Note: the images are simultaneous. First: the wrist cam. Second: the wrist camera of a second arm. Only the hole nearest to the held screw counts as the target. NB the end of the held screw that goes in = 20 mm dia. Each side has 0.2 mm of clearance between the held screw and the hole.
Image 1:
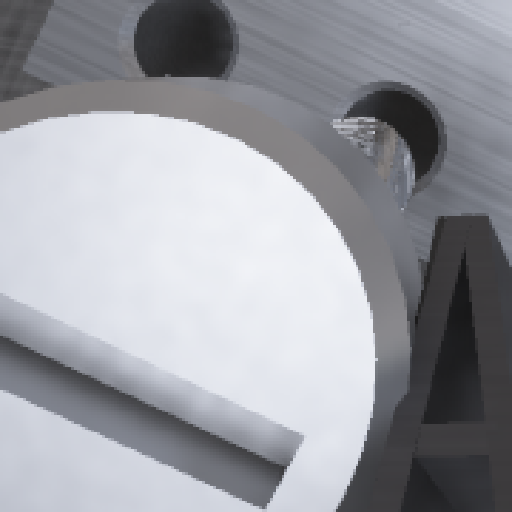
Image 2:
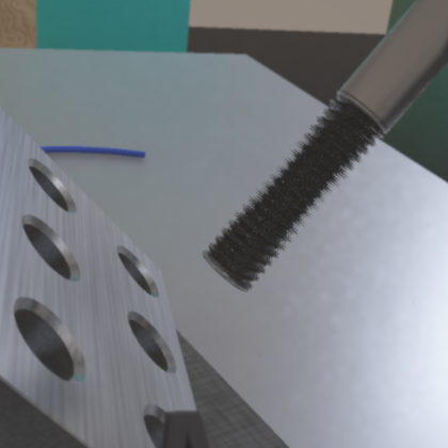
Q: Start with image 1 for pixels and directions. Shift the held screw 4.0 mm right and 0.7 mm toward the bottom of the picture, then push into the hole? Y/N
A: No. That move goes the wrong way. Tilt the held screw's rear end 10° left and 7° toward the bottom of the picture, pivoting on its tip. Move the held screw 4.0 mm left and 0.7 mm toward the bottom of the picture. Then slide it straight in.
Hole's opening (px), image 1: [386, 141]
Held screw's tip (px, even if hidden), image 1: [357, 174]
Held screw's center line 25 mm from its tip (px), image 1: [335, 192]
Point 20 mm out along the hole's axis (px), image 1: [355, 163]
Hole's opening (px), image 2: [152, 342]
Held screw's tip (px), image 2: [224, 272]
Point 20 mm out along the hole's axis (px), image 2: [201, 304]
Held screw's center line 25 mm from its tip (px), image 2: [276, 212]
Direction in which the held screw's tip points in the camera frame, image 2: [-0.64, 0.76, 0.13]
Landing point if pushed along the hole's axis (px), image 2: [146, 331]
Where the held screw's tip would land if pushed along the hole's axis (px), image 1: [406, 138]
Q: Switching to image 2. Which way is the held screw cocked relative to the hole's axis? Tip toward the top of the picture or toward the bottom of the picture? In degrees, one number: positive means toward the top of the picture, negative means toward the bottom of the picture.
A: -12
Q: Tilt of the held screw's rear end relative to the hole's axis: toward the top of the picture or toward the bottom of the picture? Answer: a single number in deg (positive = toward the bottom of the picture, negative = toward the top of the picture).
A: -12
